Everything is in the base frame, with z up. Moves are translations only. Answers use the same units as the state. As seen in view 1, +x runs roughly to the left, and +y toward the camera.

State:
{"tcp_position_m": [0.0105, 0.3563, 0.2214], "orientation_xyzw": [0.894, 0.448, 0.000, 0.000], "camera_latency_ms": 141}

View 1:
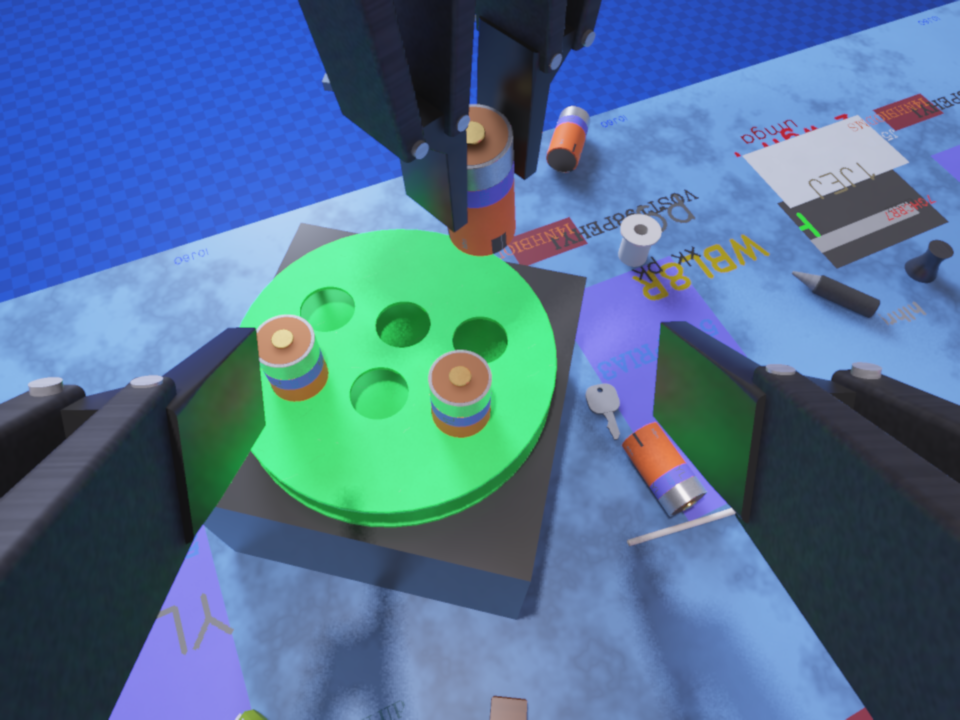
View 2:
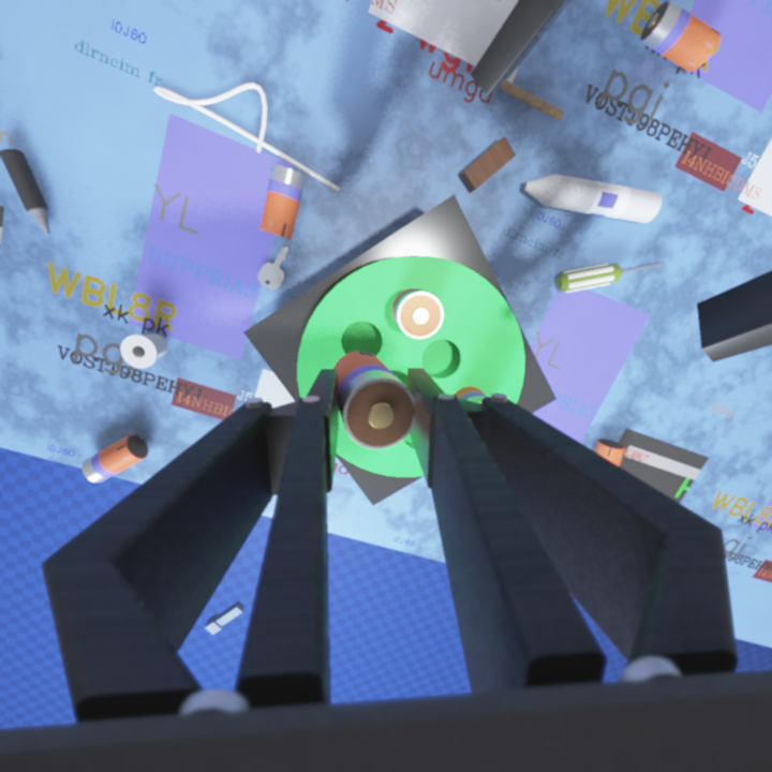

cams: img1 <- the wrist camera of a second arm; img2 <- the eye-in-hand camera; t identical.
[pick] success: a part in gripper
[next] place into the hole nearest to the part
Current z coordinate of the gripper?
0.2214 m

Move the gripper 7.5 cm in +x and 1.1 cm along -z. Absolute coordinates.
[0.0855, 0.3563, 0.2104]
